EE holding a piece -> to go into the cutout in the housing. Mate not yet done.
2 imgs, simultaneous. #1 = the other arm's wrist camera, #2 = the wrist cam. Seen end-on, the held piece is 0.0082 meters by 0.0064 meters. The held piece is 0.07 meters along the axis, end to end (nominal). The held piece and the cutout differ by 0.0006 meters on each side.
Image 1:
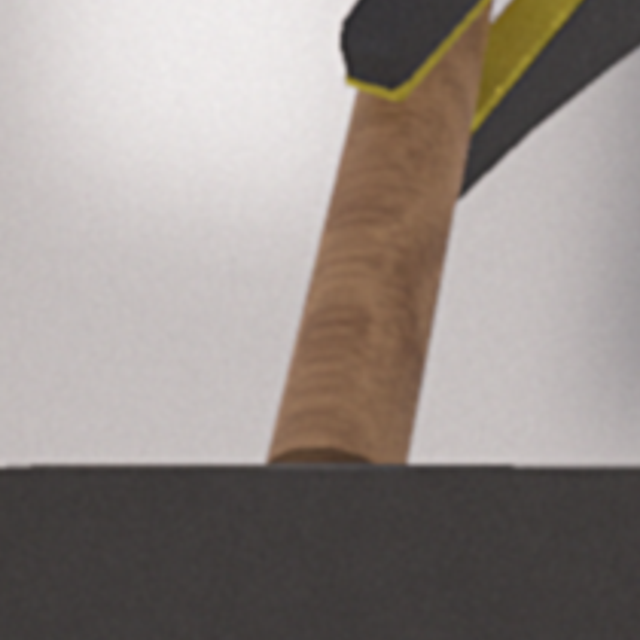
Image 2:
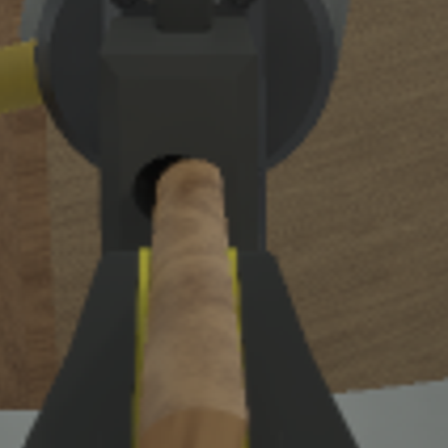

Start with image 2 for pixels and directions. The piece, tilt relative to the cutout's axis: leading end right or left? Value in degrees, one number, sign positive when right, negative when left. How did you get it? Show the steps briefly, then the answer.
Leading end at (193, 192)
50 mm back along its center line: (198, 353)
If it were straight, that would be at (198, 353)
The difference has a component of 0.0 px left
At about 13.17 px/mm, that's 0.0 / 13.17 = 0.0 mm
Its back end leans asin(0.0 / 50) = 0° that way
=> 0
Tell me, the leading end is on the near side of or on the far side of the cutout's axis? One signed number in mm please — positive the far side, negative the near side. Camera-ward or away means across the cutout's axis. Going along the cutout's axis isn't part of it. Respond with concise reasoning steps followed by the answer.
Image 2: leading end at (193, 192), cutout at (173, 191)
Image 1: leading end at (331, 491), cutout at (329, 534)
Let g be the gap along the axis, d the offset away from image 2's camera, and s the offset to the right in image 2
s ≈ 2.2 mm
In image 2 it looks 0.1 mm out along the axis: 0.27 g + 0.96 d - 0.02 s = 0.1
In image 1 it looks 2.5 mm out along the axis: 0.8 g + 0.21 d - 0.56 s = 2.5
Solving: g = 5.0 mm, d = -1.3 mm
=> -1.3
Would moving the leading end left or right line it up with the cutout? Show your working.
Leading end at (193, 192), cutout at (173, 191)
Gap along the axis ≈ 5.0 mm
Pushed straight in, it lands at (193, 181)
Its miss has a component of 19.5 px right
Scale that way ≈ 8.78 px/mm
Offset = 19.5 / 8.78 = 2.2 mm
=> left
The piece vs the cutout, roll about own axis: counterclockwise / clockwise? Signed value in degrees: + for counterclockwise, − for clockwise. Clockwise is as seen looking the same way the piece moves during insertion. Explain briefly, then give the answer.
Across its leading end, its midline runs from (164, 188) to (222, 197)
Matched to the cutout, that would run from (164, 192) to (222, 192)
So it's rolled about 11° clockwise
=> -11
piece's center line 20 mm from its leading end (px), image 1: (381, 257)
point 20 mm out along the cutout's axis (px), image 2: (172, 240)
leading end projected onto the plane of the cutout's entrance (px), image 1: (317, 558)
